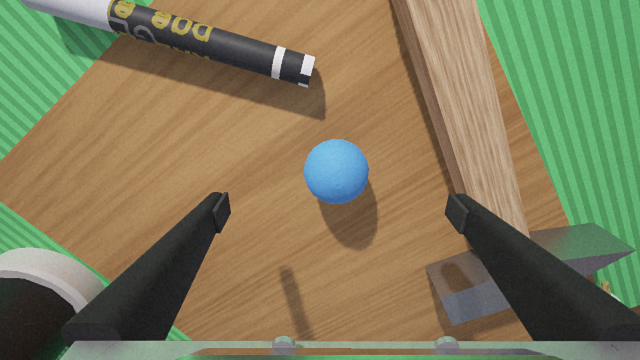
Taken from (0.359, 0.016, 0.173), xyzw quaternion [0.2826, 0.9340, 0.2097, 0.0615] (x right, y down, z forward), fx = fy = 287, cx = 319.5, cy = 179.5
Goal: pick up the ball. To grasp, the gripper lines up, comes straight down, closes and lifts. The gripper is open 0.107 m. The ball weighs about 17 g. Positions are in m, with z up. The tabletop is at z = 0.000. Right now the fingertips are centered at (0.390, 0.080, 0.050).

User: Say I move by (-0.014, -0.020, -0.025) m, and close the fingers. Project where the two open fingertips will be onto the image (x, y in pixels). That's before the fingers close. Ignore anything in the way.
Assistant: (237, 140) and (436, 141)

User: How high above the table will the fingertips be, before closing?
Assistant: 0.024 m

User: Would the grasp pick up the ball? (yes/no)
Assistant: no

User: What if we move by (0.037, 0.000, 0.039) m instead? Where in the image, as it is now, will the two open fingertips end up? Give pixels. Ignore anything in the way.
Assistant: (132, 295) and (398, 295)

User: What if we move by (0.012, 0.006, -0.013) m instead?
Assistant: (227, 209) and (420, 210)
